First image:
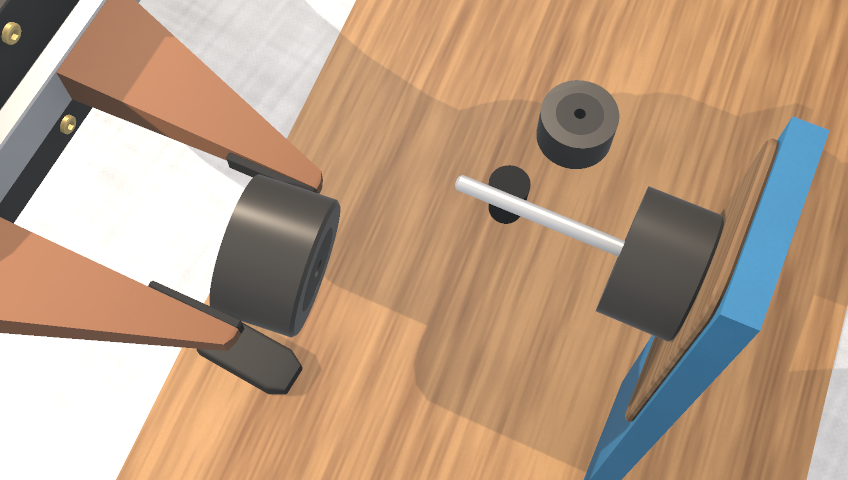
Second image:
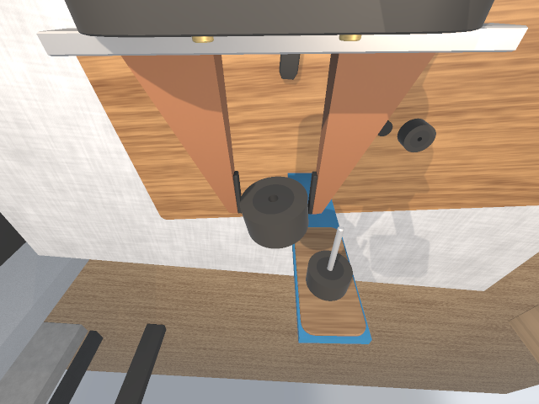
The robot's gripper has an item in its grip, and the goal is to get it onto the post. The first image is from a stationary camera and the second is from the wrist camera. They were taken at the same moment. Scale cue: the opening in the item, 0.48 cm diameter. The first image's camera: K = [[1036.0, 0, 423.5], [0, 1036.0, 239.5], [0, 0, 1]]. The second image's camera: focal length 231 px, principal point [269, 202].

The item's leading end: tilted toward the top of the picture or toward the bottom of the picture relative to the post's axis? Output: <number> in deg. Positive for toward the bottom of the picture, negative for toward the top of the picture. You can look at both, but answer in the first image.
-5
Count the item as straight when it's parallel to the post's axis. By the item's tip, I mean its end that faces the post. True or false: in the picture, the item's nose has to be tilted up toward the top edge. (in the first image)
False
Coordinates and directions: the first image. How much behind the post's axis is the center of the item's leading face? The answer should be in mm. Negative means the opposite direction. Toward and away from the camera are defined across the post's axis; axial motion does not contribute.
-27
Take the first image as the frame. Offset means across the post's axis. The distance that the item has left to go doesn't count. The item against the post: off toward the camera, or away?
toward the camera
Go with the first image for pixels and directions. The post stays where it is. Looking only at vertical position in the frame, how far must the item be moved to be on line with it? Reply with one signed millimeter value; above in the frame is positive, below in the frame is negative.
+31 mm
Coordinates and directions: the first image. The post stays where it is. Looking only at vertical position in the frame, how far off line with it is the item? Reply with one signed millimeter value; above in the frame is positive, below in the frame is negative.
-31 mm
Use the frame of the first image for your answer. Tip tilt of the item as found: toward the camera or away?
As found, the tip is tilted 8° away from the camera.
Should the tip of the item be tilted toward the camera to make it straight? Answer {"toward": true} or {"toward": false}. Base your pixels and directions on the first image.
{"toward": true}
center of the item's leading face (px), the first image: [317, 269]
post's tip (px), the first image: [456, 181]
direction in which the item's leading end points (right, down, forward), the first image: [0.95, 0.31, -0.03]
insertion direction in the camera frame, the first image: [0.91, 0.38, -0.17]
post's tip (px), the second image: [341, 227]
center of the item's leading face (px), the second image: [277, 223]
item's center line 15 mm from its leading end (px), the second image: [274, 204]
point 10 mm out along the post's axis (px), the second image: [344, 216]
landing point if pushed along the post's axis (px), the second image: [277, 243]
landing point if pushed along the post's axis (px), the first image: [386, 299]
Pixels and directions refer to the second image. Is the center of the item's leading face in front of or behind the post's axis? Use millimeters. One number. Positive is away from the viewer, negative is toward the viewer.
-21
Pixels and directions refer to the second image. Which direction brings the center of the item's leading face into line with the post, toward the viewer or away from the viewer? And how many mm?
away, 21 mm
